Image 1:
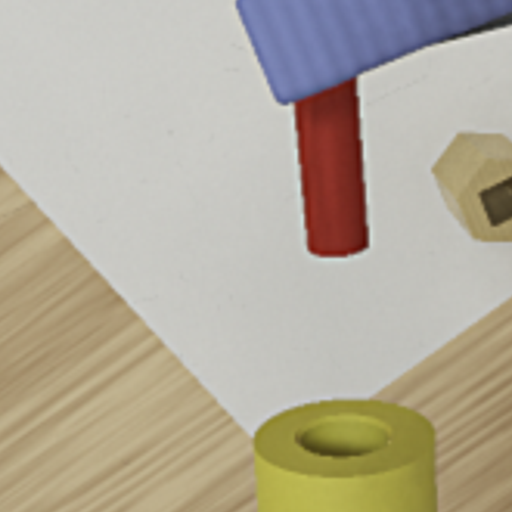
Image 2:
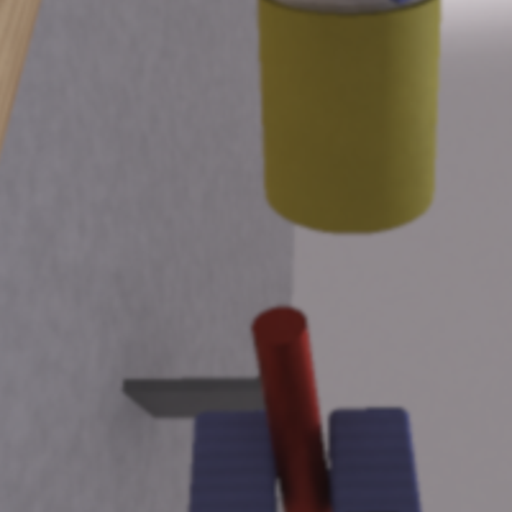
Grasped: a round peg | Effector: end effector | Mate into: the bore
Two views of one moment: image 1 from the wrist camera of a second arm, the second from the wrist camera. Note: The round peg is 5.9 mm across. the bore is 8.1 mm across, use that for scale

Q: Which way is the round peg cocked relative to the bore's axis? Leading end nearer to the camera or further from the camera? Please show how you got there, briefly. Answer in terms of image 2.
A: Leading end at (279, 324)
20 mm back along its center line: (301, 465)
If it were straight, that would be at (284, 472)
The difference has a component of 6.0 px further from the camera
At about 7.11 px/mm, that's 6.0 / 7.11 = 0.8 mm
Its tail end leans asin(0.8 / 20) = 2° that way, so its leading end points nearer to the camera
Answer: nearer

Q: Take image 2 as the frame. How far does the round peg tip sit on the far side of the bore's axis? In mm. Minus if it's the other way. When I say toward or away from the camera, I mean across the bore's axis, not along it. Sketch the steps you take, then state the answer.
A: Image 2: leading end at (279, 324), bore at (348, 188)
Image 1: leading end at (338, 246), bore at (344, 434)
Let g be the gap along the axis, d the offset away from image 2's camera, and s the offset to the right in image 2
s ≈ -7.2 mm
In image 2 it looks 14.0 mm out along the axis: 0.87 g - 0.49 d - 0.02 s = 14.0
In image 1 it looks 0.2 mm across the axis (right is positive): -1.0 d + 0.04 s = 0.2
Solving: g = 15.7 mm, d = -0.5 mm
Answer: -0.5
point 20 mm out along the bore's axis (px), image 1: (334, 219)
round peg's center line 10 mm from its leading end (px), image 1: (329, 142)
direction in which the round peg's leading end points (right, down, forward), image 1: [0.09, 0.93, 0.35]
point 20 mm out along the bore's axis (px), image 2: (348, 355)
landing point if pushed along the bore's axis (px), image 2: (274, 192)
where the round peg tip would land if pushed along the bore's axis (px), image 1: (345, 402)

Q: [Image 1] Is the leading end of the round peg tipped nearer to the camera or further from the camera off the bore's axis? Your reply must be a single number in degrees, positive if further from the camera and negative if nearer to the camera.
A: 6

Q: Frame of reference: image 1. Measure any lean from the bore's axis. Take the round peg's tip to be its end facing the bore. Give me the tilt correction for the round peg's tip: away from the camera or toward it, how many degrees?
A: Toward the camera, 6°

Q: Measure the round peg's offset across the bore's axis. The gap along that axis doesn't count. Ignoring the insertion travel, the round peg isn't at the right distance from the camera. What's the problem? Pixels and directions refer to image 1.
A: It's too far from the camera.

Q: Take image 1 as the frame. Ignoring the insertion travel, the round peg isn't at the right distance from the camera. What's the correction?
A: Bring it closer to the camera.
